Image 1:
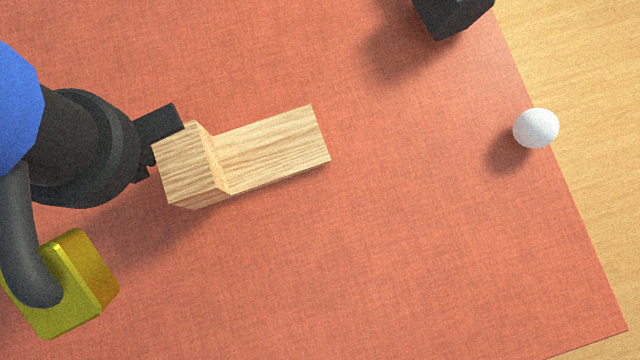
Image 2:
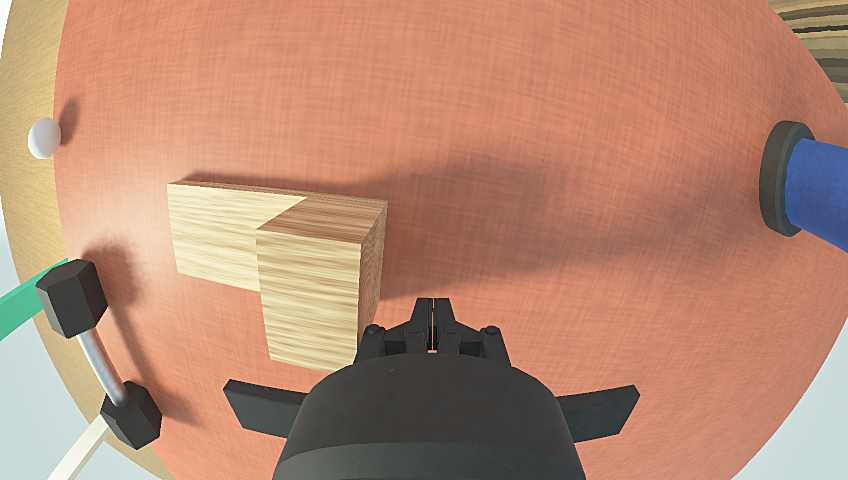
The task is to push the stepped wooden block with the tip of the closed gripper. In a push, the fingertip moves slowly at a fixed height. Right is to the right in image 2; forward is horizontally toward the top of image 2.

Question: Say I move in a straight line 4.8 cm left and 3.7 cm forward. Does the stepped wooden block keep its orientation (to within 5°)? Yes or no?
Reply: No
